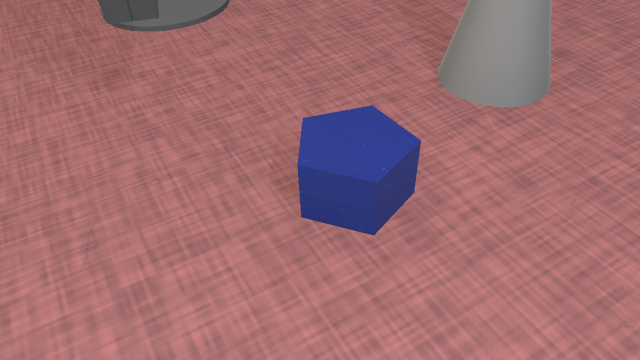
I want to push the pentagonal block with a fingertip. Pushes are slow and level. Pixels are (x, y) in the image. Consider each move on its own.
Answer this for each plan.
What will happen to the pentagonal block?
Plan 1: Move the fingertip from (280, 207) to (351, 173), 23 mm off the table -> It slides, and turns counterclockwise by about 25° (seen from above).
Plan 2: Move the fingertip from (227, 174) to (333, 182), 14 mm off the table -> It slides, and turns counterclockwise by about 20° (seen from above).
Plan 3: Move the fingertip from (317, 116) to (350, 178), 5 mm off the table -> It slides along with almost no turn.
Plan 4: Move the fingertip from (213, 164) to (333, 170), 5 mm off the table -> It slides, and turns clockwise by about 35° (seen from above).
